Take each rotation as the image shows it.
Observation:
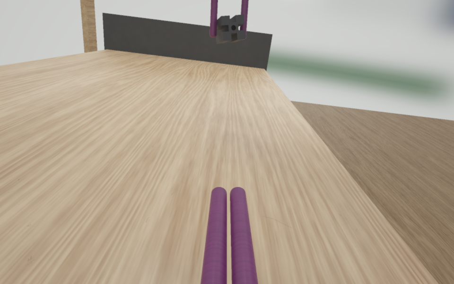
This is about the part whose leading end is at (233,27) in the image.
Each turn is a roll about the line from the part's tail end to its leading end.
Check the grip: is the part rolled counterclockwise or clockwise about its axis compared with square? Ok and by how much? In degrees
counterclockwise, 8.5°

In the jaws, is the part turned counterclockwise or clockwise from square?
counterclockwise
